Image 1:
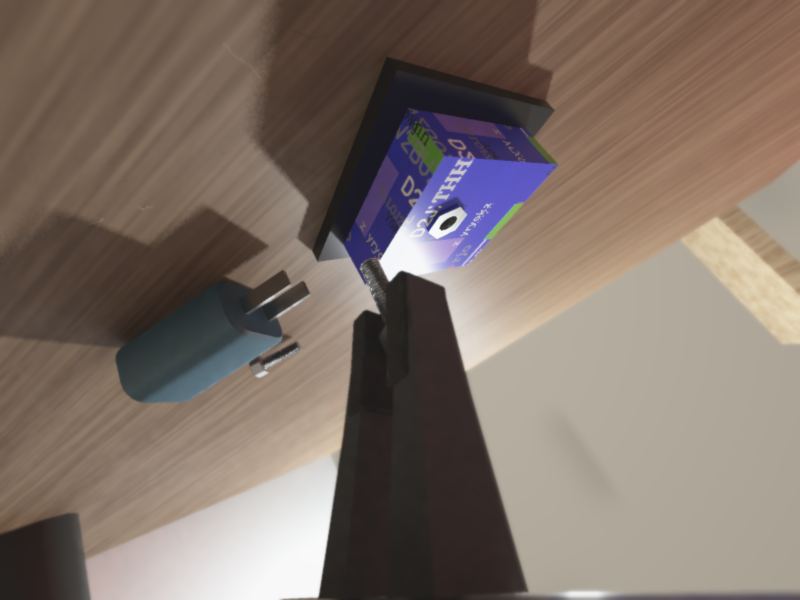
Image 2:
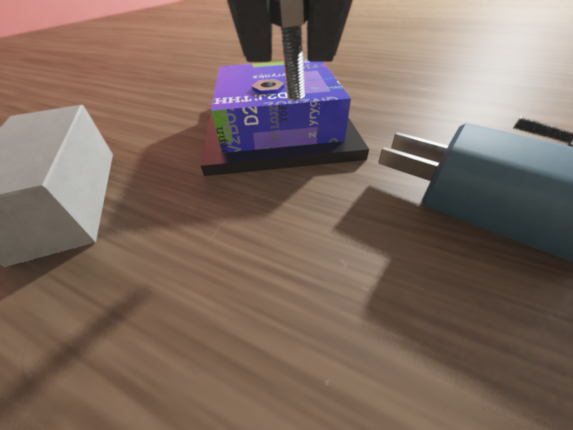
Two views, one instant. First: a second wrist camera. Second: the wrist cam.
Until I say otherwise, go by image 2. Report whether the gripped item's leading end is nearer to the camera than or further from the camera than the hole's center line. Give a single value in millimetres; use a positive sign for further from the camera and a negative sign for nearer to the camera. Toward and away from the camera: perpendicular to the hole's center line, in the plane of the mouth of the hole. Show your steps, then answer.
Image 2: tip at [295, 96], hole at [268, 84]
Image 1: tip at [370, 264], hole at [448, 223]
Let g be the gap along the axis, d the offset away from image 2's camera, and s the offset to the right in image 2
s ≈ 10.1 mm
In image 2 it looks -4.0 mm out along the axis: 0.95 g + 0.32 d - 0.01 s = -4.0
In image 1 it looks -23.3 mm across the axis (right is positive): 0.52 d - 0.86 s = -23.3
Solving: g = 5.4 mm, d = -28.1 mm
Answer: -28.1
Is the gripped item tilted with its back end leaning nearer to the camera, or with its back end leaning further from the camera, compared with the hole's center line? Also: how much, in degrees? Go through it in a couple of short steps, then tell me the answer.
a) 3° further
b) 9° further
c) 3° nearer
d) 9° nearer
If it were straight, the gripped item would be seen about 69° from end-on
It's seen about 60° from end-on
Its back end leans 69 - 60 = 9° nearer to the camera, so its tip points further from the camera
Answer: d
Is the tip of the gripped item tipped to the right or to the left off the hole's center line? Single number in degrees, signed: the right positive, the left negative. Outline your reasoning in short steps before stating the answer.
Tip at [295, 96]
20 mm back along its center line: [290, 24]
If it were straight, that would be at [295, 20]
The difference has a component of 5.1 px to the left
At about 3.72 px/mm, that's 5.1 / 3.72 = 1.4 mm
Its back end leans asin(1.4 / 20) = 4° that way, so its tip points to the right
Answer: 4
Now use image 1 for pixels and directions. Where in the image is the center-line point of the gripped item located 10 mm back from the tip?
[383, 292]
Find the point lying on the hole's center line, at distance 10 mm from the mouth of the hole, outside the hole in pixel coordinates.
[465, 247]
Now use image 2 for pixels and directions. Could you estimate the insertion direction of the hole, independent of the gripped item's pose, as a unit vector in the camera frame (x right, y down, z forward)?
[0.03, 0.70, 0.72]
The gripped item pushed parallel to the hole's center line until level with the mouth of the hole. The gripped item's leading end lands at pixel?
[296, 112]
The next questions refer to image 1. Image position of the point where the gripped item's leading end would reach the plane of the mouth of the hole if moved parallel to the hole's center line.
[361, 249]
